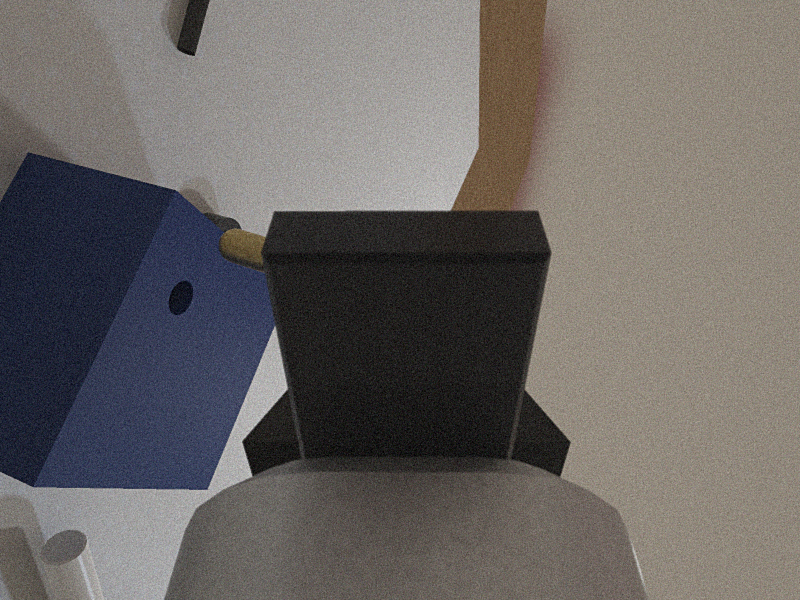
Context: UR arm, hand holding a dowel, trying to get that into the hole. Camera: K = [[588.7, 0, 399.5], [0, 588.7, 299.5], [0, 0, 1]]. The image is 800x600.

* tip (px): [222, 241]
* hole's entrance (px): [181, 297]
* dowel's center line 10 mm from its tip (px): [255, 251]
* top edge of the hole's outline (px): [186, 280]
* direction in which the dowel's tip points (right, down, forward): [-0.90, -0.28, 0.33]
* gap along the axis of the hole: 15 mm
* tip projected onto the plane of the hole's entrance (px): [174, 228]
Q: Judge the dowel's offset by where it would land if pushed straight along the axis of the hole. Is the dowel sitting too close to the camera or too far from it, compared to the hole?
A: Too close
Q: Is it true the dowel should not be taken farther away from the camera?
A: No
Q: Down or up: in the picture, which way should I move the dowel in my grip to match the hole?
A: down
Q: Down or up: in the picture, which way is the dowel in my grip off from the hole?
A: up
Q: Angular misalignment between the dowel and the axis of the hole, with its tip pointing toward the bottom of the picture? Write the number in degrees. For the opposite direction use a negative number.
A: -1
